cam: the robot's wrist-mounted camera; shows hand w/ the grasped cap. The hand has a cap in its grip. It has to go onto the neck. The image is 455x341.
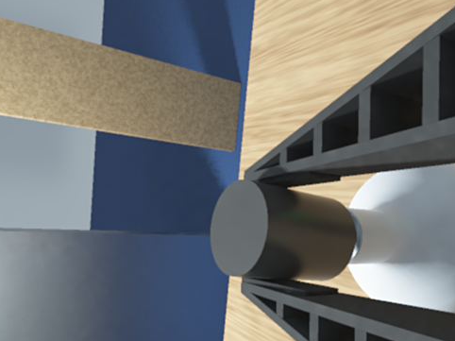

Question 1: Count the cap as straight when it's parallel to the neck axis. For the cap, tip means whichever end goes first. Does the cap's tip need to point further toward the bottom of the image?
No
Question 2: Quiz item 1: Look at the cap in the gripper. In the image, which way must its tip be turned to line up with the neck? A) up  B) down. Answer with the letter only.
A
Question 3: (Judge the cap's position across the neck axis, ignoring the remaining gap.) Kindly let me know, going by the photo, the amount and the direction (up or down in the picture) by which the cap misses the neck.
Down, 1.0 mm
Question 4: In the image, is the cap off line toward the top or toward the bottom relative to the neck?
Toward the bottom
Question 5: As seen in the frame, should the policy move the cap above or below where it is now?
Above
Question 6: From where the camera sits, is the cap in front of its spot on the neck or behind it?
in front
